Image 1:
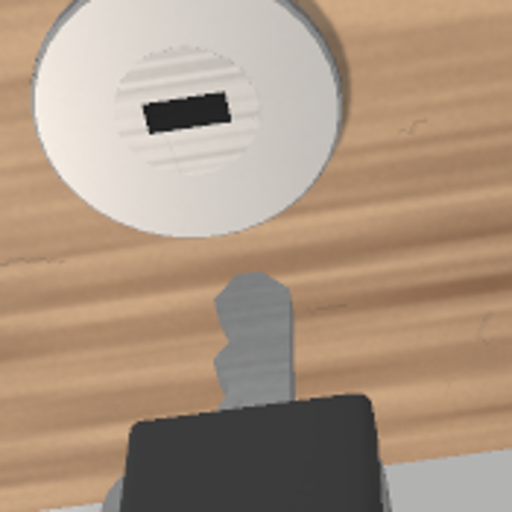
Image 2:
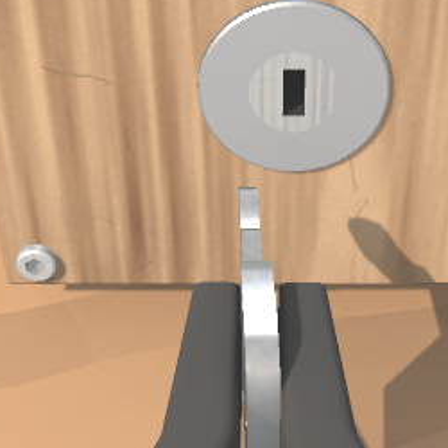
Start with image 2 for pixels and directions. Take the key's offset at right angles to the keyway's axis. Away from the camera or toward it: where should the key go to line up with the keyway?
Toward it

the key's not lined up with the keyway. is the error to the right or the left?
to the left

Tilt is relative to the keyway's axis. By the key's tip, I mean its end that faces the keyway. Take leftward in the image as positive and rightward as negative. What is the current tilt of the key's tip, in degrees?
3°

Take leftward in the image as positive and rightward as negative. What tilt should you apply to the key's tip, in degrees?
-3°

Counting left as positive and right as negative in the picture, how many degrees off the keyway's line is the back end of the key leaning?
-3°
